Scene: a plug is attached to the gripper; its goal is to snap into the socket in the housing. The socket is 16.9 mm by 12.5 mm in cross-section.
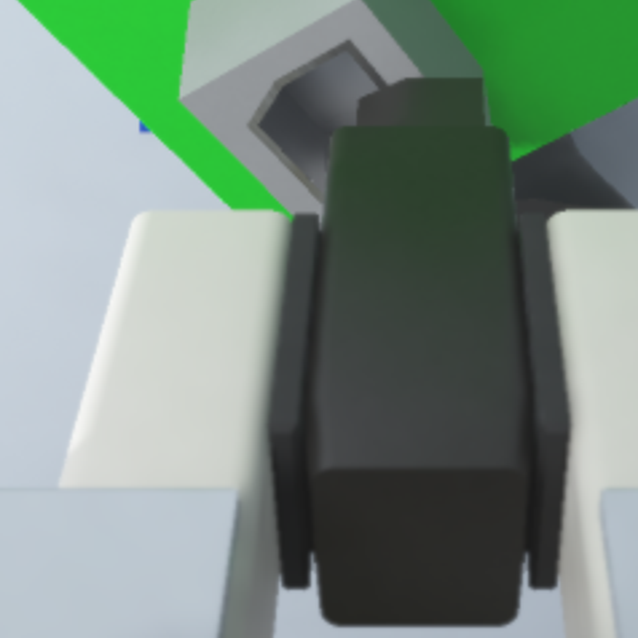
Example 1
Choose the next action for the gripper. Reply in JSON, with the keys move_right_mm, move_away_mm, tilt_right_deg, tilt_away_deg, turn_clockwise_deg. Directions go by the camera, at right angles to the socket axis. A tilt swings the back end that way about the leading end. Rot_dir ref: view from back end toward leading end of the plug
{"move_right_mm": -7.7, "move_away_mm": -0.2, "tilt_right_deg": 3, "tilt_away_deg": 6, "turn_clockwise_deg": -33}
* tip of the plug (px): (419, 146)
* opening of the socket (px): (342, 134)
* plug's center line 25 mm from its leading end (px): (419, 309)
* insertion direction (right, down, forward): [-0.05, -0.67, 0.74]
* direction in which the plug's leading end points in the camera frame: [0.00, -0.59, 0.81]
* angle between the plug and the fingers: 0°
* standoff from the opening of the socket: 2 mm
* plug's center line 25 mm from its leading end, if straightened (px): (434, 332)
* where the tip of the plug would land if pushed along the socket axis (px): (418, 131)
